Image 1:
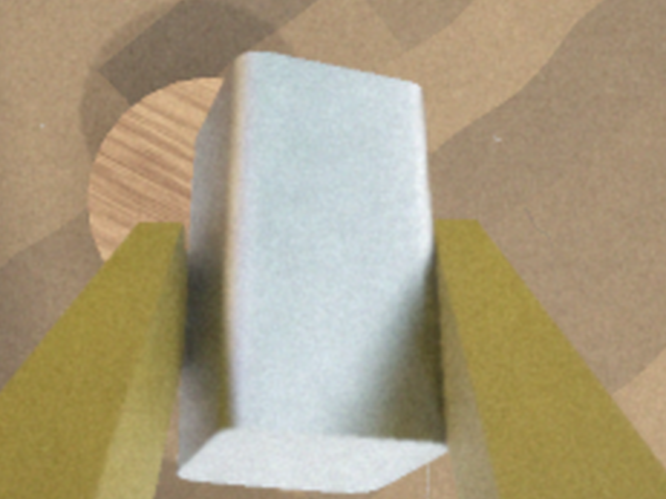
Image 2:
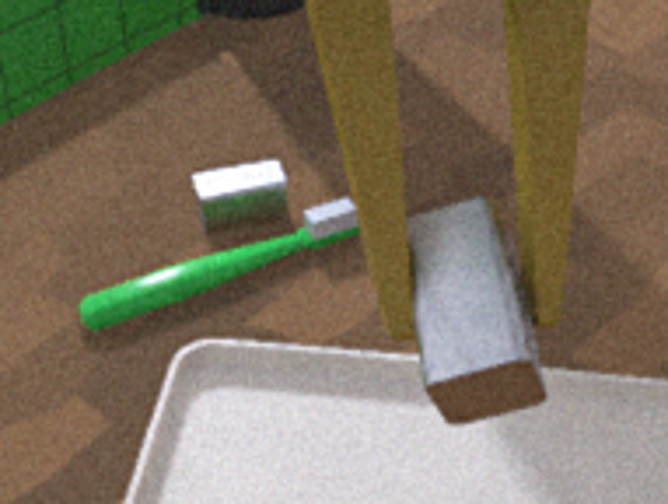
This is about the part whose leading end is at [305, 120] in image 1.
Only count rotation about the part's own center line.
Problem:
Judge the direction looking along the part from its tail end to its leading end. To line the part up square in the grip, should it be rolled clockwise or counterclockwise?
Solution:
counterclockwise
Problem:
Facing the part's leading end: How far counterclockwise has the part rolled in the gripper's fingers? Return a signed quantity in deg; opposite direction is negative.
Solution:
21
